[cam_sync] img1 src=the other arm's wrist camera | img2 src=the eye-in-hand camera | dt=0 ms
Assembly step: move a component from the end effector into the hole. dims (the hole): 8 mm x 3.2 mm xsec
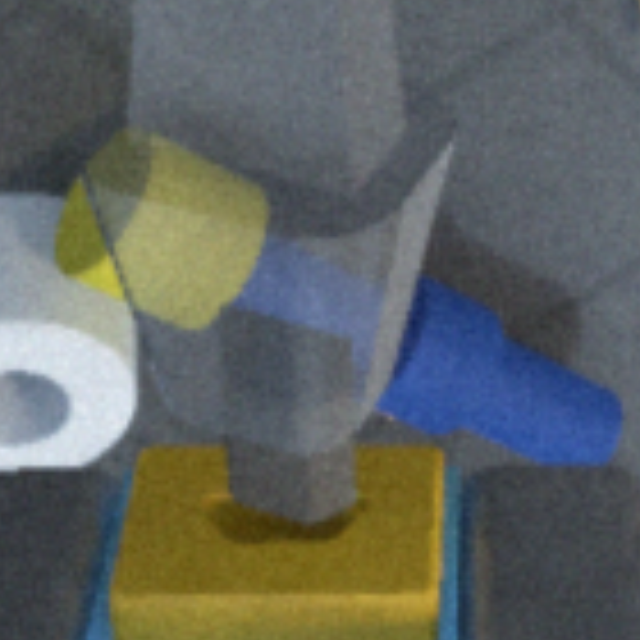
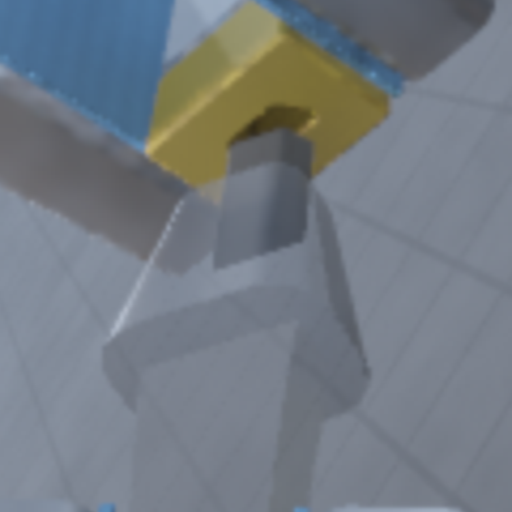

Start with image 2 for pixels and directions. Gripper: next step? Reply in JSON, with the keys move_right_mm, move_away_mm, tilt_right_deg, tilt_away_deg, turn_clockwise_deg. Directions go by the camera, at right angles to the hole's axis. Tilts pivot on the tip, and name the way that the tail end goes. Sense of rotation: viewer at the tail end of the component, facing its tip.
{"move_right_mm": 0.0, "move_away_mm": 0.0, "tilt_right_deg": 0, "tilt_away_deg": 0, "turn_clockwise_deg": -22}
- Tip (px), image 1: (282, 498)
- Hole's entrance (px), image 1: (283, 517)
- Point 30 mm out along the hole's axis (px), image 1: (263, 10)
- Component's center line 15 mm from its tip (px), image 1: (272, 257)
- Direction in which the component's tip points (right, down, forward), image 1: [-0.04, 0.89, 0.45]
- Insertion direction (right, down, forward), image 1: [-0.04, 0.89, 0.45]
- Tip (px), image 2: (264, 146)
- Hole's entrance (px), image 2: (266, 135)
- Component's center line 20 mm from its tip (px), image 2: (239, 347)
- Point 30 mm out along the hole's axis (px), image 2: (227, 450)
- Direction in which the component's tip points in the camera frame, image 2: [-0.03, -0.54, 0.84]
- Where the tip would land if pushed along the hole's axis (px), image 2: (266, 135)
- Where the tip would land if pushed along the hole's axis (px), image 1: (282, 517)
